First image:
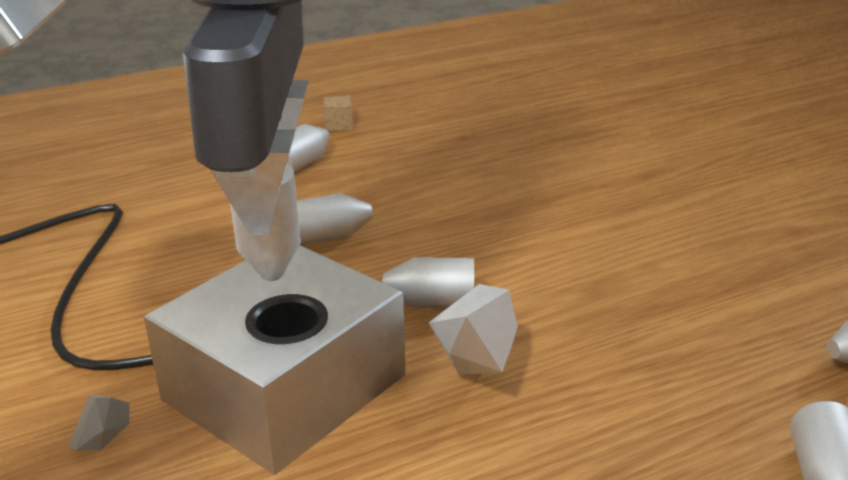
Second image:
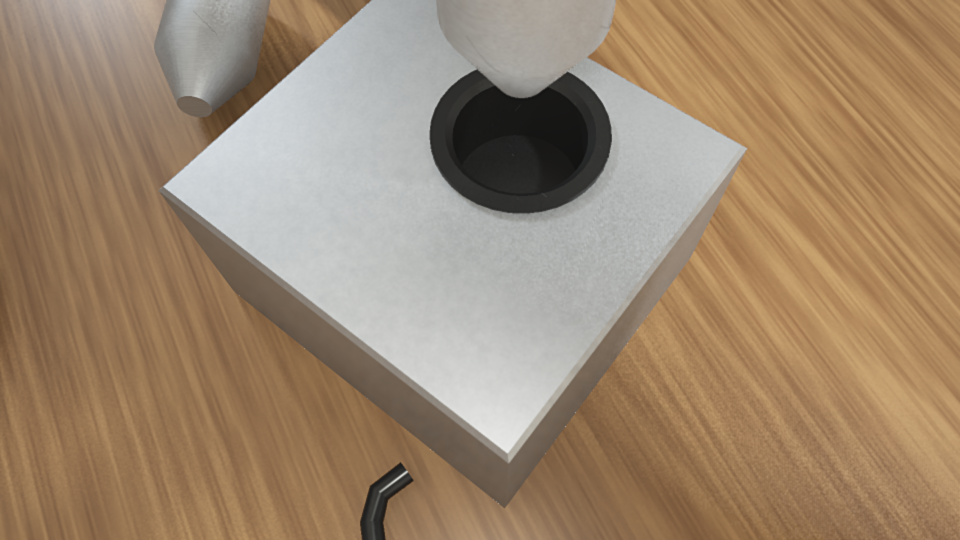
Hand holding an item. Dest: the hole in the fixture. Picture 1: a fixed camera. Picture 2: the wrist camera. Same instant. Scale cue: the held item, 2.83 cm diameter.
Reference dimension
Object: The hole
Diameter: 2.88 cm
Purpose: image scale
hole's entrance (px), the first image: [286, 317]
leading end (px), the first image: [272, 275]
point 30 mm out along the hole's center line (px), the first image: [280, 262]
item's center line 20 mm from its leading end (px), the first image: [267, 237]
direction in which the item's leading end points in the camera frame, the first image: [0.02, 0.86, 0.51]
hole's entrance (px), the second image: [520, 131]
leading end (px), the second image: [521, 76]
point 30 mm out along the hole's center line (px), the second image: [525, 27]
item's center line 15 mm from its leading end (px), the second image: [524, 15]
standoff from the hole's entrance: 22.5 mm
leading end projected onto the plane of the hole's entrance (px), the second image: [517, 149]
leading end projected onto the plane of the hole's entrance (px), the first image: [277, 316]

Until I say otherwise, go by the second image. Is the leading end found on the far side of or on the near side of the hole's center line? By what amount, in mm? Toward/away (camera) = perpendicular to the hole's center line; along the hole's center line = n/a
near side, 4.6 mm

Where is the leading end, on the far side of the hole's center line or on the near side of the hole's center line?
near side

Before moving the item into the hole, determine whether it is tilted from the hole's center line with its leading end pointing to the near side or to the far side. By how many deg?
0 deg

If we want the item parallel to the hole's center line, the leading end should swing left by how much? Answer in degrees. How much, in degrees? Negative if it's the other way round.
0

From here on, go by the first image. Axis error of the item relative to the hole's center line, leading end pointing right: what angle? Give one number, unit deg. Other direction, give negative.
0

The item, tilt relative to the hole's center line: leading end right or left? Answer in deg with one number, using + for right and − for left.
0
